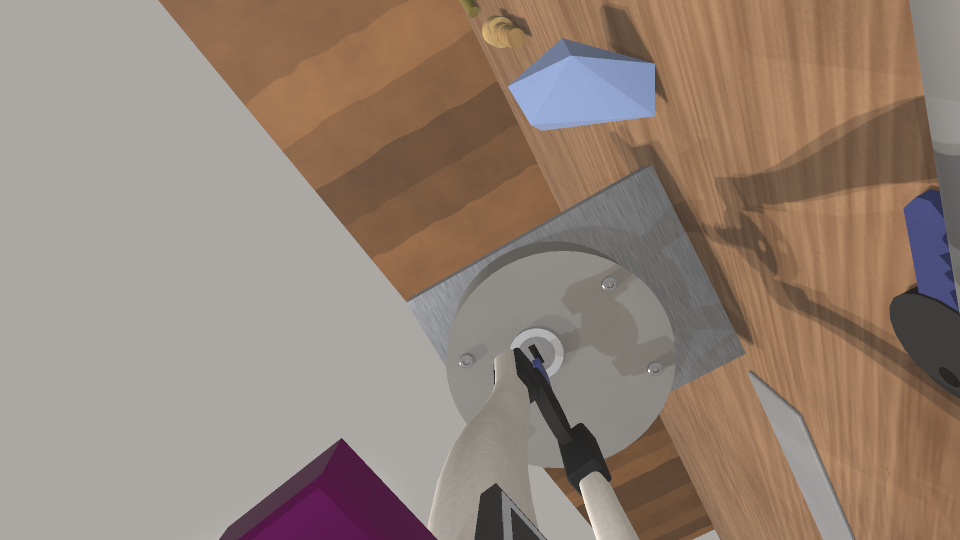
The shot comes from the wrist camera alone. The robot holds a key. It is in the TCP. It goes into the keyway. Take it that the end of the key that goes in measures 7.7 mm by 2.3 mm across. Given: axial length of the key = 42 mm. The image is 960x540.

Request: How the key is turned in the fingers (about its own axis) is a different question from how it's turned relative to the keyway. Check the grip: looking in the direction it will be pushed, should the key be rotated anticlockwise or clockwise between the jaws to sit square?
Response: It should be rotated anticlockwise between the jaws.

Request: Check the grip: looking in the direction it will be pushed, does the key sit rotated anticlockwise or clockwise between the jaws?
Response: It sits rotated clockwise between the jaws.
